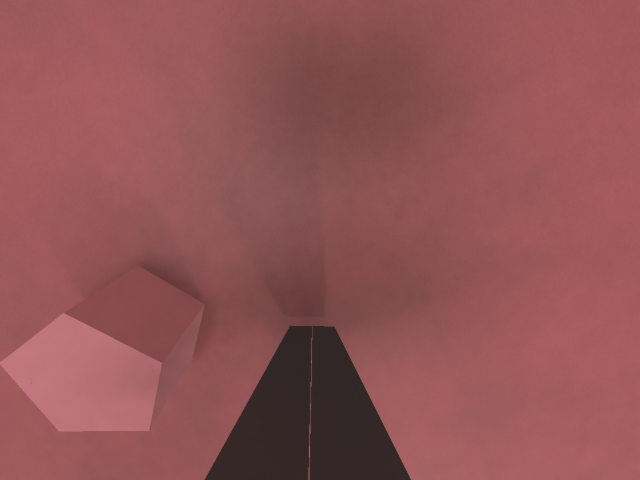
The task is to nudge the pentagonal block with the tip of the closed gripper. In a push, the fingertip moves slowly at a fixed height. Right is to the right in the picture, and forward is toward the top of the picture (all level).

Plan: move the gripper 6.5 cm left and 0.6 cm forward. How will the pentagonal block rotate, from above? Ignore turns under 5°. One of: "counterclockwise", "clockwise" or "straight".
counterclockwise

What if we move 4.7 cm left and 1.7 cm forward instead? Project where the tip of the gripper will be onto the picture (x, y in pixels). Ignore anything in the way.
[174, 300]
